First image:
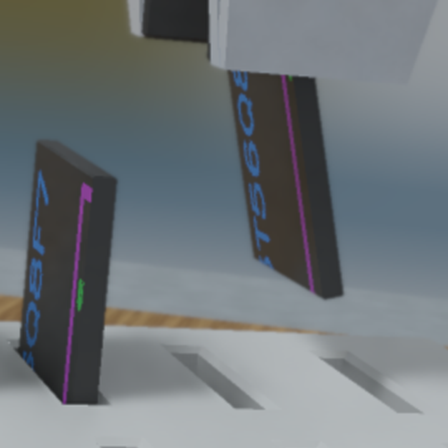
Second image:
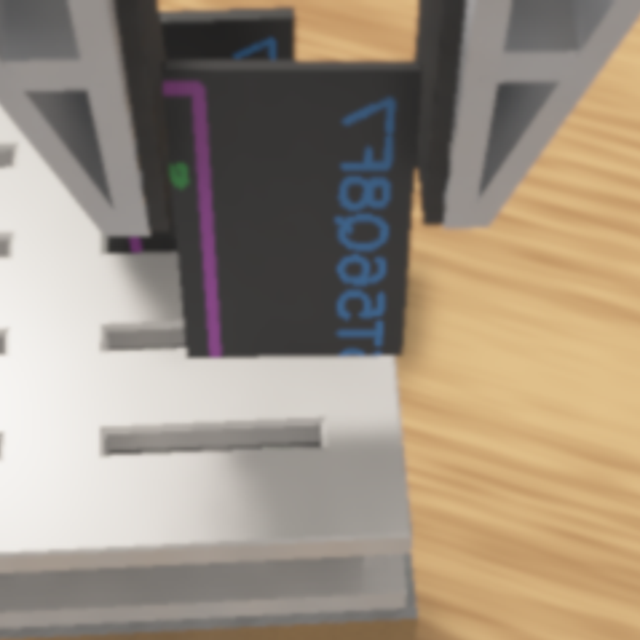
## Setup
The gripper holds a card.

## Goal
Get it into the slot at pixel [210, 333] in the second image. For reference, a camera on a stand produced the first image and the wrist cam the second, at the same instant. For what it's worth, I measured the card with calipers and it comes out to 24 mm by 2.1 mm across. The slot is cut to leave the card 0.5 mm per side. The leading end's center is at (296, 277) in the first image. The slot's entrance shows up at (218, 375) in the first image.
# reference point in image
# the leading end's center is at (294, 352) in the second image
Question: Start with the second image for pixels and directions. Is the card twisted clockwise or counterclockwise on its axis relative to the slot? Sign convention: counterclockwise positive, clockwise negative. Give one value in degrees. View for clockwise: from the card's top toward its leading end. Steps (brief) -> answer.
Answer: Across its leading end, its midline runs from (186, 354) to (402, 351)
Matched to the slot, that would run from (186, 355) to (402, 350)
So it's rolled about 1° clockwise
So: -1
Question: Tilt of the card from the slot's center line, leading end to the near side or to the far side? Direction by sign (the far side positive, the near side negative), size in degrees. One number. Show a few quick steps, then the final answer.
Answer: Leading end at (294, 352)
30 mm back along its center line: (292, 86)
If it were straight, that would be at (288, 134)
The difference has a component of 55.5 px to the far side
At about 7.89 px/mm, that's 55.5 / 7.89 = 7.0 mm
Its top leans asin(7.0 / 30) = 13° that way, so its leading end points to the near side
So: -13
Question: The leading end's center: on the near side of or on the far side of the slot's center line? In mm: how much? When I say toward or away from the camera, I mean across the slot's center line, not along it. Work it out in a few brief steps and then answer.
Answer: The second image: leading end at (294, 352), slot at (210, 333)
The first image: leading end at (296, 277), slot at (218, 375)
Let g be the gap along the axis, d the offset away from the second image's camera, and s the offset to the right in the second image
s ≈ 9.5 mm
In the second image it looks -2.9 mm out along the axis: 0.65 g + 0.76 d - 0.03 s = -2.9
In the first image it looks 10.1 mm out along the axis: 0.98 g - 0.06 d + 0.2 s = 10.1
Solving: g = 7.8 mm, d = -10.1 mm
So: 10.1 mm to the near side
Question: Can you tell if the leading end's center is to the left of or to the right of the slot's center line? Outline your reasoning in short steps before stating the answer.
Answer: Leading end at (294, 352), slot at (210, 333)
Gap along the axis ≈ 7.8 mm
Pushed straight in, it lands at (296, 397)
Its miss has a component of 80.9 px right
Scale that way ≈ 8.49 px/mm
Offset = 80.9 / 8.49 = 9.5 mm
So: right
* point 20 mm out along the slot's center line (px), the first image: (239, 159)
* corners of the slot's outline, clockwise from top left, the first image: (168, 346), (198, 347), (273, 408), (239, 407)
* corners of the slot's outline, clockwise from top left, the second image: (105, 327), (314, 319), (315, 339), (105, 348)
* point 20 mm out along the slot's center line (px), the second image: (195, 205)
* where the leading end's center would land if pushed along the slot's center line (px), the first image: (288, 356)
